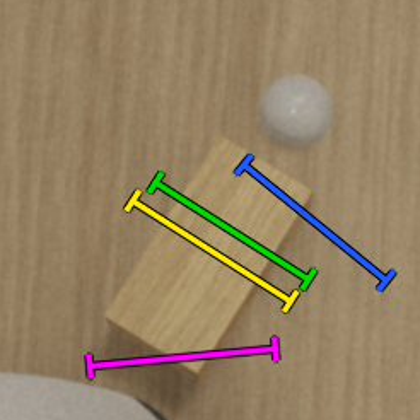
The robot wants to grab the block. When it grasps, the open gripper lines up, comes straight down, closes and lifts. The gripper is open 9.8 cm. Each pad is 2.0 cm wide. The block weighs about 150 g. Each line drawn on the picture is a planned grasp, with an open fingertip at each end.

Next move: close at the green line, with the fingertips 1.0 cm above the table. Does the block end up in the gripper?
Yes
